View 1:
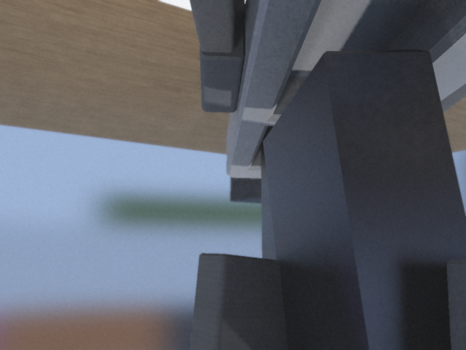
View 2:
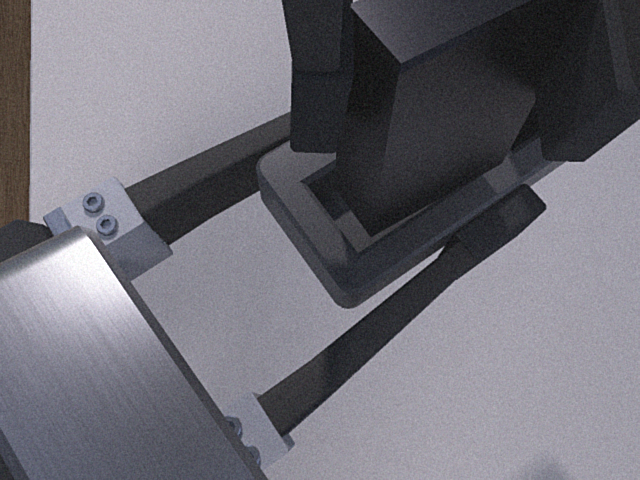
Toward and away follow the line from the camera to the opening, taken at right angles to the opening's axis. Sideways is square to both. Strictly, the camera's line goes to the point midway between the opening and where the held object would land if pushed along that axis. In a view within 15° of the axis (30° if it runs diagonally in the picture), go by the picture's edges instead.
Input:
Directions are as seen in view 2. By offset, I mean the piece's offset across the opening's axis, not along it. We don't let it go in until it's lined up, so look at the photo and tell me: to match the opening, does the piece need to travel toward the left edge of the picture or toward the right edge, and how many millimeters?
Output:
Toward the left edge, 4 mm

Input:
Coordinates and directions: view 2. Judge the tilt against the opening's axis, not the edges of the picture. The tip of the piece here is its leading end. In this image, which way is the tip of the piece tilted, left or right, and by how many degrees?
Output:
Right, 5 degrees

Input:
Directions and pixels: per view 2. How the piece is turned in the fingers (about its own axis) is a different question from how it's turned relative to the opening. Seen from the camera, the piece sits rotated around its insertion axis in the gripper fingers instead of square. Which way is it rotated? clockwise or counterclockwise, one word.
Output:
counterclockwise

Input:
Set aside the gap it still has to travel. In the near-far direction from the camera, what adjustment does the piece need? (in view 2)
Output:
Move it farther from the camera.

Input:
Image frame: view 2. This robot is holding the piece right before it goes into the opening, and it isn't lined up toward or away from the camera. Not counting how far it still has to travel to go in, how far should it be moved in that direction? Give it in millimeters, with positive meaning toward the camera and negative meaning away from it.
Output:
-4 mm

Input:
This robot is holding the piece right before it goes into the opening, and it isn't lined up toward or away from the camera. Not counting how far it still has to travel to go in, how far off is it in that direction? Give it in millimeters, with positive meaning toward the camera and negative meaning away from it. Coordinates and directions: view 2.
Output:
+4 mm

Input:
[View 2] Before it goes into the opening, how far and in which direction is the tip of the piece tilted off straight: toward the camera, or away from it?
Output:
4° toward the camera

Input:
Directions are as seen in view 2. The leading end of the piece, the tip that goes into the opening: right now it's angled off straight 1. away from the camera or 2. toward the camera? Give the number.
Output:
2

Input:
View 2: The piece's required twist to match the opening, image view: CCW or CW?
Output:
CCW

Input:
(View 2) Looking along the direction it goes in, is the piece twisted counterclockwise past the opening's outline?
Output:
No.
